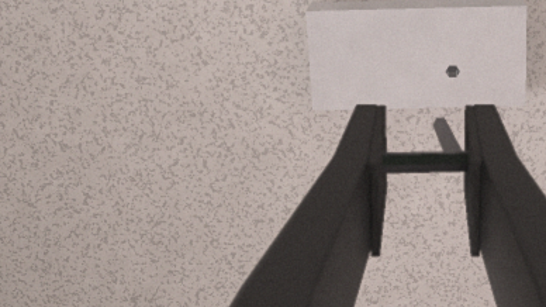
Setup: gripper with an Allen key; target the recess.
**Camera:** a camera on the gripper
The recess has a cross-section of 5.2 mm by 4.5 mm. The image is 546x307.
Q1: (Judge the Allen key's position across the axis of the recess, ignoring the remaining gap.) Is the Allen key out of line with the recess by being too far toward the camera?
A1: Yes
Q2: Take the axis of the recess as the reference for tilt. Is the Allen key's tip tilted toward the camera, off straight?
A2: No.
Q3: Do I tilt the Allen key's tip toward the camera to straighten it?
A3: Yes.
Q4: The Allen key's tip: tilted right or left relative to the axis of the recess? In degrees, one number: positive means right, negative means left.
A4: -4.6
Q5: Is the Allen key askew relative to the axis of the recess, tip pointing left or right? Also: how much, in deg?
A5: left, 4.6 degrees
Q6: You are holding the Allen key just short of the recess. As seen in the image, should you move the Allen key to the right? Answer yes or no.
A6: Yes
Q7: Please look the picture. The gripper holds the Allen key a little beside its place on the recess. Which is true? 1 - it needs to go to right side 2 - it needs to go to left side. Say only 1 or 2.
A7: 1
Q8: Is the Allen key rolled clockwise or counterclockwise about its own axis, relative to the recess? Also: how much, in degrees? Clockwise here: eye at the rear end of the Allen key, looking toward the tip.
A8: Unclear from this view: somewhere between 17.0 degrees clockwise and 11.0 degrees counterclockwise. A closer look or another angle would help.
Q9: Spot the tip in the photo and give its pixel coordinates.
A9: [440, 124]
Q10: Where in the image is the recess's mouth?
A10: [452, 71]
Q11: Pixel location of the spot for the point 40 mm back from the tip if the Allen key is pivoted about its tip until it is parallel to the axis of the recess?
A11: [444, 214]
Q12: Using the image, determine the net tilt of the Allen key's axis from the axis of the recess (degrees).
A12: 18.3 degrees
